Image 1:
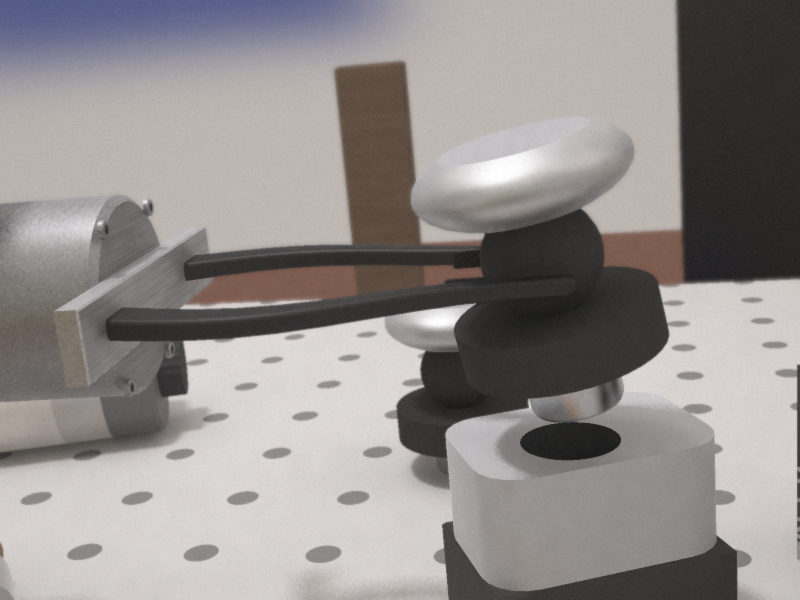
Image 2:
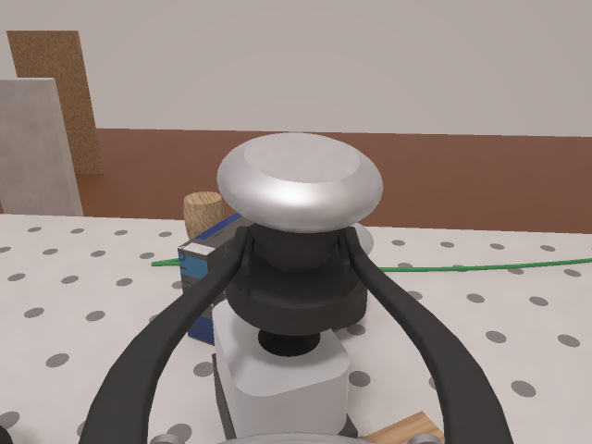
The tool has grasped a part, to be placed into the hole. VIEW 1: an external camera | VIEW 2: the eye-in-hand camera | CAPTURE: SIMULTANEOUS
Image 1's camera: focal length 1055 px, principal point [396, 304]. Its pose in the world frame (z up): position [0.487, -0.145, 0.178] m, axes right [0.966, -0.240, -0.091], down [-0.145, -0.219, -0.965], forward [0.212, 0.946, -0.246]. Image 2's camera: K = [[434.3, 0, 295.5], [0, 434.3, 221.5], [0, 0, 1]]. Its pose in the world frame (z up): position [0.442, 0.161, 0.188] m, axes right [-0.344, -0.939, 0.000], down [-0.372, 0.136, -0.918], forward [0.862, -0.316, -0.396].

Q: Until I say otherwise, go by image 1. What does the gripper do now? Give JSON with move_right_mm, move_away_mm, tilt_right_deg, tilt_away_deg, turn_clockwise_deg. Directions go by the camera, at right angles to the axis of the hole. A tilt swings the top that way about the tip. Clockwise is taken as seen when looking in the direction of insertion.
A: {"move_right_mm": -2.8, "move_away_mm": -0.1, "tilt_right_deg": 10, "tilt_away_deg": 4, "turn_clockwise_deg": 0}
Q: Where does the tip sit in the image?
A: [578, 401]
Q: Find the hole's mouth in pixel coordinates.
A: [570, 440]
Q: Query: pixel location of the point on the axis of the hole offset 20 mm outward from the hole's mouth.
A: [566, 371]
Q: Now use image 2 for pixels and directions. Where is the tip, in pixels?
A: [289, 310]
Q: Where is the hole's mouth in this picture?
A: [289, 335]
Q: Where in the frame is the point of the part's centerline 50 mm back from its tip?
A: [297, 214]
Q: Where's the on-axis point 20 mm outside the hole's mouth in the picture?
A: [288, 296]
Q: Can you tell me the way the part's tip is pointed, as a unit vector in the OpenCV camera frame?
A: [-0.07, 0.83, 0.55]
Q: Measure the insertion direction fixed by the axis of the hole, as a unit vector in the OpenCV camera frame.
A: [0.00, 0.92, 0.40]
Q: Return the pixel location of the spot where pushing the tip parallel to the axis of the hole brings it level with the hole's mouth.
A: [289, 331]
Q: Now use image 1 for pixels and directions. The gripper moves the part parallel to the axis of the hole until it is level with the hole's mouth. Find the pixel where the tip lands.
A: [580, 439]
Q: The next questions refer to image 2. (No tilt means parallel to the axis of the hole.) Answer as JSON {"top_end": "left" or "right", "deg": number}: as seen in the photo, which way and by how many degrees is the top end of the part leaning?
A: {"top_end": "right", "deg": 4}
